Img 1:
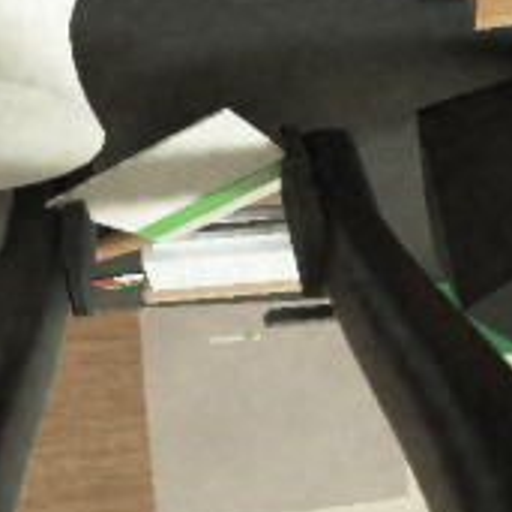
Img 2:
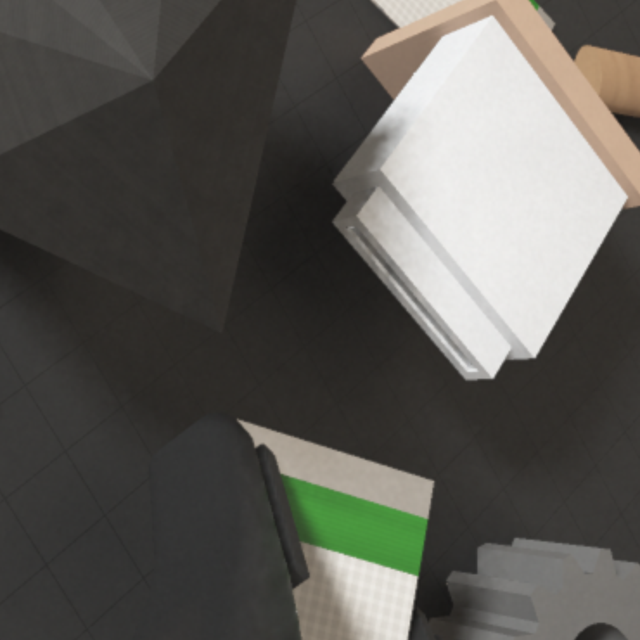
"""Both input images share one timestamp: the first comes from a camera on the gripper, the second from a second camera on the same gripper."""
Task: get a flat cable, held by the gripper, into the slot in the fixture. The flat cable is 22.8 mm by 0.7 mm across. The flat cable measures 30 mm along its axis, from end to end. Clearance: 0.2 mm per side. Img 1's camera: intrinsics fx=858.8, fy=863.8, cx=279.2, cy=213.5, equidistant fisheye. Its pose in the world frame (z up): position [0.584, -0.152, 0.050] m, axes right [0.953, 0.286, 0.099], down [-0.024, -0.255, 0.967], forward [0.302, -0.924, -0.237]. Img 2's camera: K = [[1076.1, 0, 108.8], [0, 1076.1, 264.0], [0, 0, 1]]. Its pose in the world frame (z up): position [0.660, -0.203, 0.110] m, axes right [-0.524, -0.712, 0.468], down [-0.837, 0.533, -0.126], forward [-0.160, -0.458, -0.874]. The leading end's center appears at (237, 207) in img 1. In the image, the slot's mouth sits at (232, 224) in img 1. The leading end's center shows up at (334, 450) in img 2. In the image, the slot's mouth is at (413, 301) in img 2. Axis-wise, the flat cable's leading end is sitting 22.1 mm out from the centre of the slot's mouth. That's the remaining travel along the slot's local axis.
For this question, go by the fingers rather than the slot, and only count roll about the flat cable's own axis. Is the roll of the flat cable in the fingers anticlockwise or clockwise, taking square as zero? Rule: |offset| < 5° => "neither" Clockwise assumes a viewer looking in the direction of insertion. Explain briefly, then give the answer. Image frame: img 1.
Across its leading end, its midline runs from (168, 240) to (309, 172)
Square in the fingers, that would run from (164, 219) to (315, 193)
So it's rolled about 16° anticlockwise
Final answer: anticlockwise
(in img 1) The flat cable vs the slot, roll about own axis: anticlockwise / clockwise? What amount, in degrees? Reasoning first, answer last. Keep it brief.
Across its leading end, its midline runs from (168, 240) to (309, 172)
Matched to the slot, that would run from (164, 220) to (315, 193)
So it's rolled about 15° anticlockwise
Final answer: anticlockwise, 15°
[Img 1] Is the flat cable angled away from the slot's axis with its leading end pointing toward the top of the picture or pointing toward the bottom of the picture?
up
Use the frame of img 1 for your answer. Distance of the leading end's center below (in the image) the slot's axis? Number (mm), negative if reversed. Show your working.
Leading end at (237, 207), slot at (232, 224)
Gap along the axis ≈ 22.1 mm
Pushed straight in, it lands at (232, 242)
Its miss has a component of 17.6 px toward the bottom of the picture
Scale that way ≈ 6.1 px/mm
Offset = 17.6 / 6.1 = 2.9 mm
Final answer: +2.9
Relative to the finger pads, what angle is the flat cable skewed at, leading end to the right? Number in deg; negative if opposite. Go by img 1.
+24
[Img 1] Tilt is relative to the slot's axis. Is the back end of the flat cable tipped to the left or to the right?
left
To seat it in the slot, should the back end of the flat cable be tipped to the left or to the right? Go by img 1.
right
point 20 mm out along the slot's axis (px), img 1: (236, 190)
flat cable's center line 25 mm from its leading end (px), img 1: (152, 168)
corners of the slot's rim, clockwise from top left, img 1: (160, 227), (303, 215), (304, 222), (160, 233)
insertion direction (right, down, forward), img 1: [-0.08, 0.24, 0.97]
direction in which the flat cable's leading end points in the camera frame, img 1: [0.33, 0.16, 0.93]
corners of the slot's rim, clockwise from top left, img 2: (349, 229), (355, 227), (475, 370), (468, 370)
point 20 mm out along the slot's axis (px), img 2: (325, 433)
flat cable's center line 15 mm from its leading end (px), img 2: (306, 596)
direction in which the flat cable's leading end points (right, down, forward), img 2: [0.25, -0.92, 0.30]
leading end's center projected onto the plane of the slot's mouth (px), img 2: (433, 300)
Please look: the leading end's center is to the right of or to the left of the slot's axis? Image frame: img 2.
right
